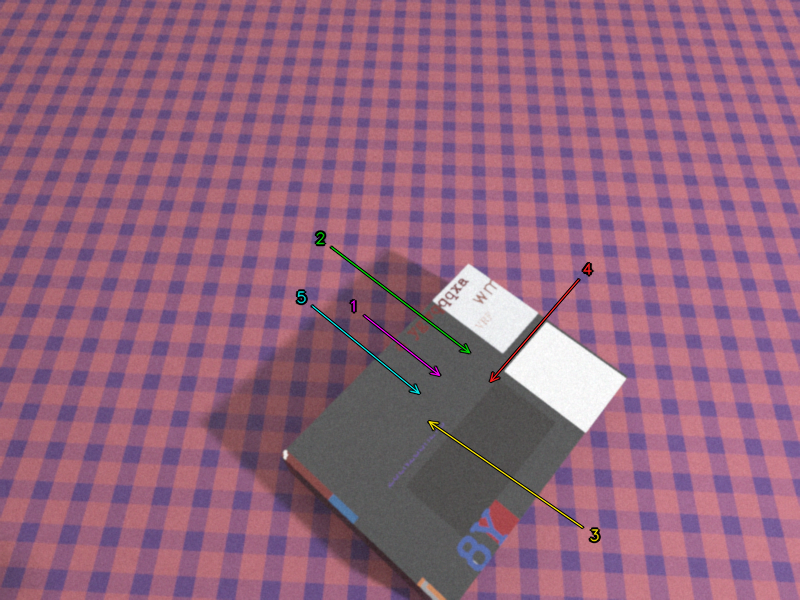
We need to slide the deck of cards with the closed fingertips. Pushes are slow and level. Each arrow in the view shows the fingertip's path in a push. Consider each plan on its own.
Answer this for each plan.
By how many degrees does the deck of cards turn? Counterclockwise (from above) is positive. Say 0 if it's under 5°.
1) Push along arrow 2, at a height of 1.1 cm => -22
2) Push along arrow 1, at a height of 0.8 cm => -7
